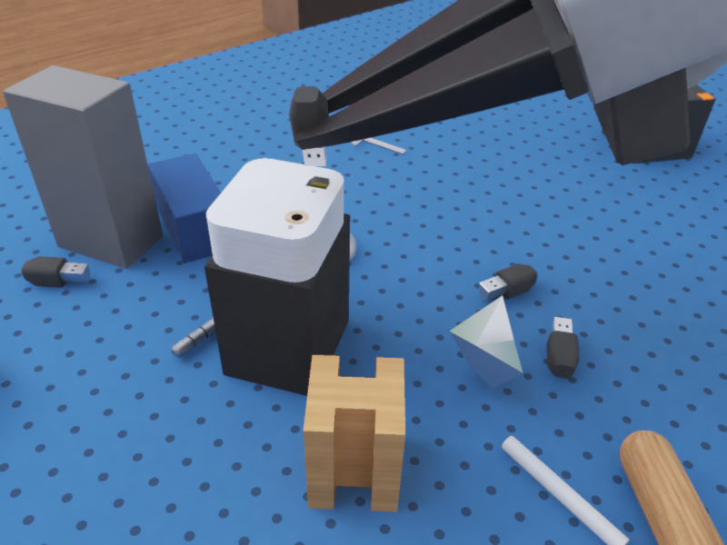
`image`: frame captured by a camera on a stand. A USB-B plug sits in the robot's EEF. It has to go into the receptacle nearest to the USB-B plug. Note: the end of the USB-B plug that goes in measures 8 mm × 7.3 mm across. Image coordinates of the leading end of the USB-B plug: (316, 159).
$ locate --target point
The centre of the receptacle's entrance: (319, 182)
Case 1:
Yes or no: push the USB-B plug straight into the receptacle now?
No. Tilt the USB-B plug's back end 5° right and 14° farther from the camera, pivoting on its lower end. Roll it 13° clockwise, as seen from its back end. Shift the USB-B plug 0.8 mm right and 2.4 mm farther from the camera. Then guide it straight in.
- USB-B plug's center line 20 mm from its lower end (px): (310, 120)
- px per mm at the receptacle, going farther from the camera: 1.4
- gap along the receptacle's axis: 11.9 mm
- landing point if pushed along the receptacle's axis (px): (317, 185)
